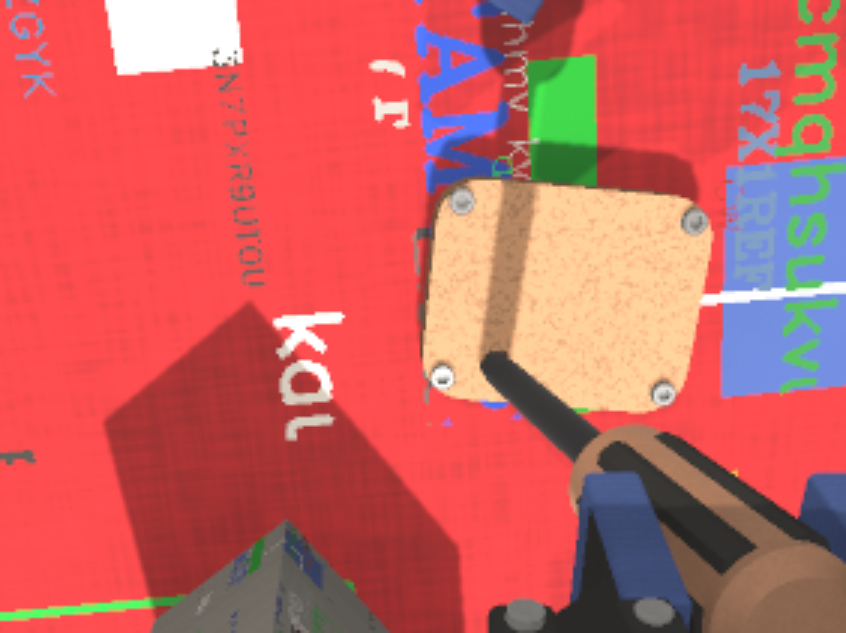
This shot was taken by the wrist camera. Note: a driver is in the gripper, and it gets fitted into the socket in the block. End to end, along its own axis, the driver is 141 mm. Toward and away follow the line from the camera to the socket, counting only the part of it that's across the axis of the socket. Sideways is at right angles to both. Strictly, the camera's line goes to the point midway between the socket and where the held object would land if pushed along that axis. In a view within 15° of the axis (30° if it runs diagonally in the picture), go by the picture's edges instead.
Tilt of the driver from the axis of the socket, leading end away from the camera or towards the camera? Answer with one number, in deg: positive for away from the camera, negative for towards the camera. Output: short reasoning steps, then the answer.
Leading end at [494, 366]
50 mm back along its center line: [560, 424]
If it were straight, that would be at [526, 424]
The difference has a component of 17.6 px away from the camera
At about 4.53 px/mm, that's 17.6 / 4.53 = 3.9 mm
Its tail end leans asin(3.9 / 50) = 4° that way, so its leading end points towards the camera
Answer: -4
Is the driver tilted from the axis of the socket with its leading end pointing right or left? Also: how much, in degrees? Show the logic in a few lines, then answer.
Leading end at [494, 366]
50 mm back along its center line: [560, 424]
If it were straight, that would be at [526, 424]
The difference has a component of 30.2 px right
At about 4.88 px/mm, that's 30.2 / 4.88 = 6.2 mm
Its tail end leans asin(6.2 / 50) = 7° that way, so its leading end points left
Answer: 7 degrees left
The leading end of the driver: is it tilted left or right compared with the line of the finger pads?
Left
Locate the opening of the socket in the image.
[496, 365]
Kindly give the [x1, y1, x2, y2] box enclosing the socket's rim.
[480, 350, 512, 379]
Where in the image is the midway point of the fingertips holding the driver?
[710, 544]
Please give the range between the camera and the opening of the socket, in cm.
27.0 cm
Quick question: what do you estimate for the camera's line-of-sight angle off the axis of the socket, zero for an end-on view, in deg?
16
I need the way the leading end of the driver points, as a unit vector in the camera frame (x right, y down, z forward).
[-0.18, -0.35, 0.92]
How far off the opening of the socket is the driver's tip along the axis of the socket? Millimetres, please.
Unclear from this far: roughly 0 to 18 mm. A closer look would settle it.
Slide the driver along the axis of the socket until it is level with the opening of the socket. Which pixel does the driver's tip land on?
[493, 365]
